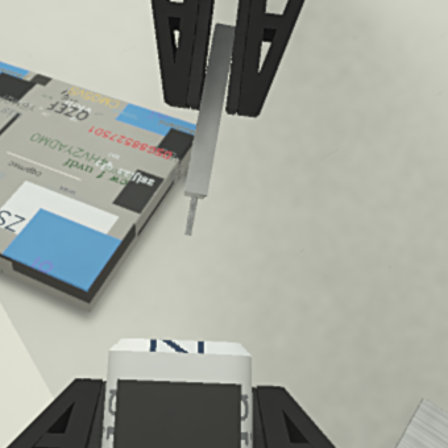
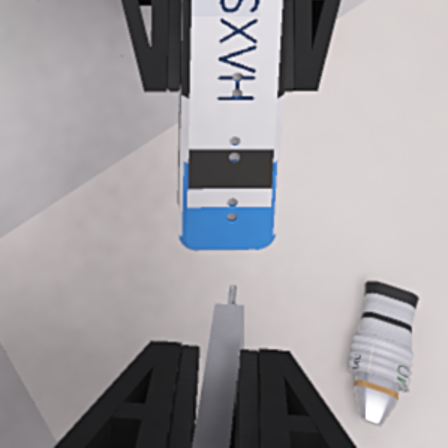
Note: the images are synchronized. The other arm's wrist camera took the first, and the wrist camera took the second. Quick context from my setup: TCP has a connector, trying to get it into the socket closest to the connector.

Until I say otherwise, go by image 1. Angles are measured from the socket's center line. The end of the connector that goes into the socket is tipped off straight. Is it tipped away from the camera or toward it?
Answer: away
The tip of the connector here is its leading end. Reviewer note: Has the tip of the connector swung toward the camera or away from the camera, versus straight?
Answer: The tip has swung 8° away from the camera.
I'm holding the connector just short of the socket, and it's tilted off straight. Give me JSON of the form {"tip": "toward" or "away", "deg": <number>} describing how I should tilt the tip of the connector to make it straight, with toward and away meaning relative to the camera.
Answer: {"tip": "toward", "deg": 8}
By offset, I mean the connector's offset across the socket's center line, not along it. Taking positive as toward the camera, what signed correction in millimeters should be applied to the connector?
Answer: +1 mm
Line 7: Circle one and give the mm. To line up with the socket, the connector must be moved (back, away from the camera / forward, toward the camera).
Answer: Forward, toward the camera, 1 mm
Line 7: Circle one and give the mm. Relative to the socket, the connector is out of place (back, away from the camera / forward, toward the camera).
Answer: Back, away from the camera, 1 mm
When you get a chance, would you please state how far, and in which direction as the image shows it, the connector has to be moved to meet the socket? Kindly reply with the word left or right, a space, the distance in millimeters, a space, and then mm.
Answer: left 1 mm
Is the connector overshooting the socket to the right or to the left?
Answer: right
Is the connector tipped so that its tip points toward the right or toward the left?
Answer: Its tip points toward the left.
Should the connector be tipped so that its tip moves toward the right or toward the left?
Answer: Its tip should move toward the right.
